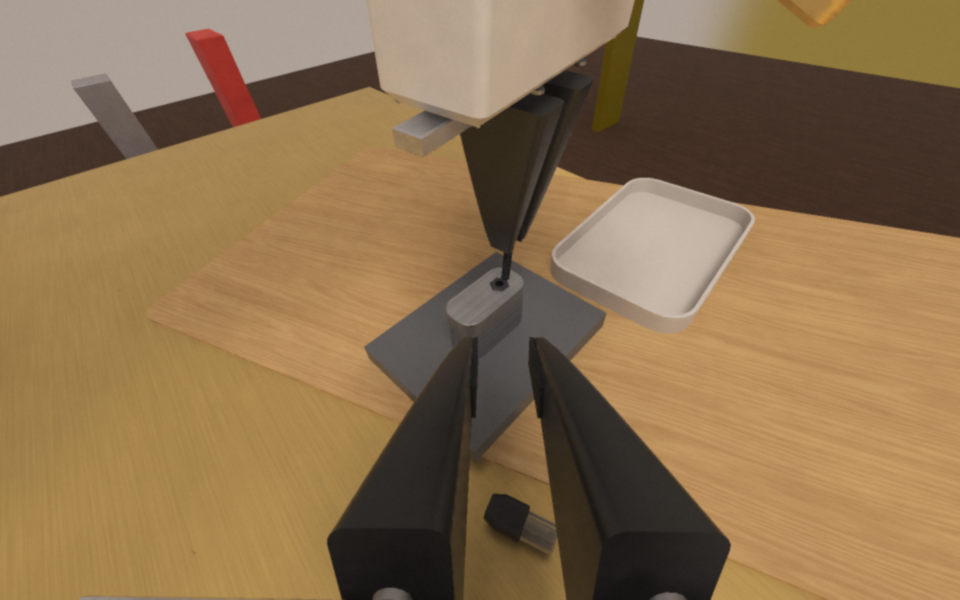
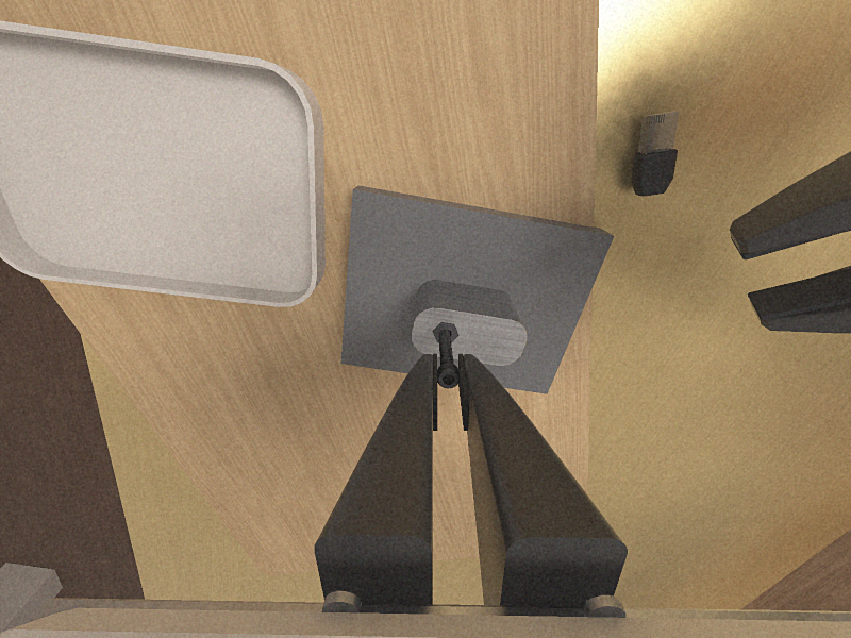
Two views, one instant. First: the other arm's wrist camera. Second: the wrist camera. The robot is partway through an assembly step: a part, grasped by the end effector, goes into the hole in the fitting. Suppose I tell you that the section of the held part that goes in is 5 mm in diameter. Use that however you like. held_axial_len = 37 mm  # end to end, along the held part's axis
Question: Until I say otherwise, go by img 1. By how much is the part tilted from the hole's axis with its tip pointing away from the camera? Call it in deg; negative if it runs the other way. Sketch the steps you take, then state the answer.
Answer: If it were straight, the part would be seen about 47° from end-on
It's seen about 44° from end-on
Its tail end leans 47 - 44 = 3° towards the camera, so its tip points away from the camera
Answer: 3

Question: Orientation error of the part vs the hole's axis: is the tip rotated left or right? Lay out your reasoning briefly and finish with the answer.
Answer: Tip at (505, 278)
10 mm back along its center line: (506, 266)
If it were straight, that would be at (505, 265)
The difference has a component of 1.3 px right
At about 1.77 px/mm, that's 1.3 / 1.77 = 0.7 mm
Its tail end leans asin(0.7 / 10) = 4° that way, so its tip points left
Answer: Left

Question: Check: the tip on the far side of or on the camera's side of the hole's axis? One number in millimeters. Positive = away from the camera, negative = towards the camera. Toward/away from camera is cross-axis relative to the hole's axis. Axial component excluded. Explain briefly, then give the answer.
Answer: Img 1: tip at (505, 278), hole at (499, 283)
Img 2: tip at (444, 333), hole at (445, 334)
Let g be the gap along the axis, d the offset away from img 1's camera, and s the offset to the right in img 1
s ≈ 3.5 mm
In img 1 it looks 3.1 mm out along the axis: 0.72 g + 0.69 d - 0.01 s = 3.1
In img 2 it looks -0.7 mm across the axis (right is positive): -0.88 d - 0.47 s = -0.7
Solving: g = 5.4 mm, d = -1.1 mm
Answer: -1.1

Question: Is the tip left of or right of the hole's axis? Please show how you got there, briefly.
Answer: Tip at (505, 278), hole at (499, 283)
Gap along the axis ≈ 5.4 mm
Pushed straight in, it lands at (505, 284)
Its miss has a component of 5.8 px right
Scale that way ≈ 1.67 px/mm
Offset = 5.8 / 1.67 = 3.5 mm
Answer: Right
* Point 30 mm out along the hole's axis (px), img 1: (498, 243)
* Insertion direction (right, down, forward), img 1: [0.05, 0.69, 0.72]
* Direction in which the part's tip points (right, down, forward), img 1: [-0.02, 0.64, 0.77]
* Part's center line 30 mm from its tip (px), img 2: (447, 369)
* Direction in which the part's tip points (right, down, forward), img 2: [0.01, -0.38, 0.92]
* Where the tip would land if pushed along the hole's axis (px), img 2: (443, 327)

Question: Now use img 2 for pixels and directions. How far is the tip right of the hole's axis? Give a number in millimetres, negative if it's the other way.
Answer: -0.7

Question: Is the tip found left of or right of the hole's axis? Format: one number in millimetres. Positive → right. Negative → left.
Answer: -0.7
